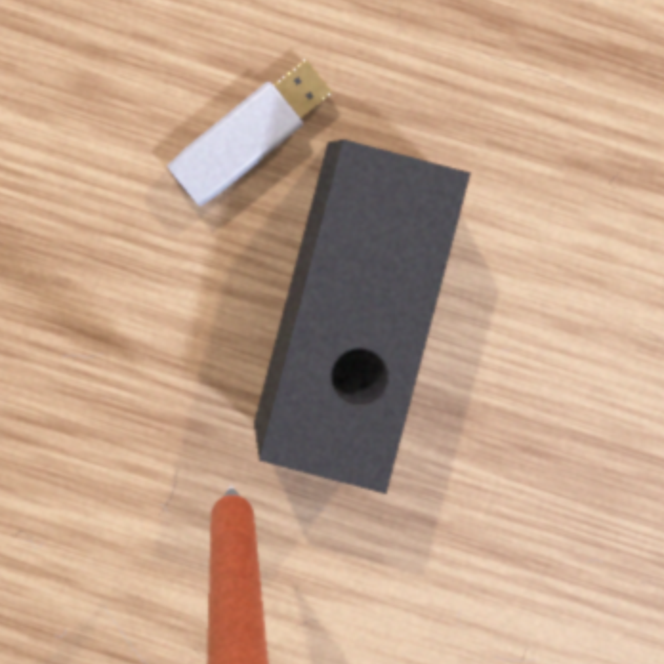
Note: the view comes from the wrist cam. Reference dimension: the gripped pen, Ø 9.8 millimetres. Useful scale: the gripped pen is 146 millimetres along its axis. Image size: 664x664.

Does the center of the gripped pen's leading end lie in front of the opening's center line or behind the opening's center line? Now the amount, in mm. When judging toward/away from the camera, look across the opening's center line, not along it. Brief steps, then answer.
Leading end at (231, 487), opening at (359, 377)
Gap along the axis ≈ 6.7 mm
Pushed straight in, it lands at (231, 478)
Its miss has a component of 60.1 px away from the viewer
Scale that way ≈ 4.03 px/mm
Offset = 60.1 / 4.03 = 14.9 mm
=> Behind, 14.9 mm
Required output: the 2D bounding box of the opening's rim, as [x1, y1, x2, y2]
[331, 349, 387, 405]
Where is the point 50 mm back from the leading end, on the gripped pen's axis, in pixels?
(234, 570)
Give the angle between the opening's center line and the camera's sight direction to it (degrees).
14 deg
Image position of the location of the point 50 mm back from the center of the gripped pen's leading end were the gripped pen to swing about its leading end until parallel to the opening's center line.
(235, 569)
